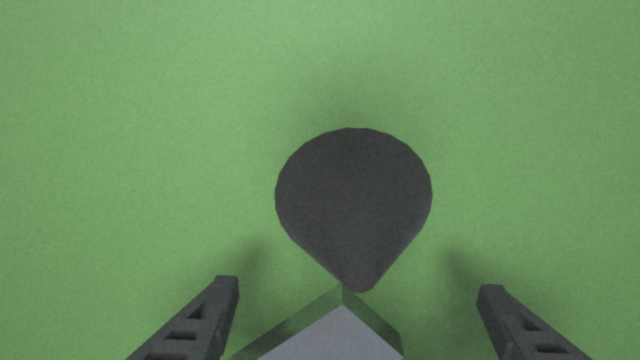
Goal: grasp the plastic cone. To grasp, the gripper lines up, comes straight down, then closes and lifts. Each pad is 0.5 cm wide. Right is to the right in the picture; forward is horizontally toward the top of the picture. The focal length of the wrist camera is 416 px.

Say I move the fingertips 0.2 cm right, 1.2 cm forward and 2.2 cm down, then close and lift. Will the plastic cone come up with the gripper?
No

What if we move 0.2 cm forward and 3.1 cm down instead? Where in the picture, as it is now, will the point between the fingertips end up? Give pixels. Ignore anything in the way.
(353, 220)

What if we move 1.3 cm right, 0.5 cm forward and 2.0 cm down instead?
(398, 234)

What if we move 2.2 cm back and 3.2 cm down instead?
(350, 274)

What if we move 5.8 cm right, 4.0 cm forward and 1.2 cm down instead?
(593, 138)
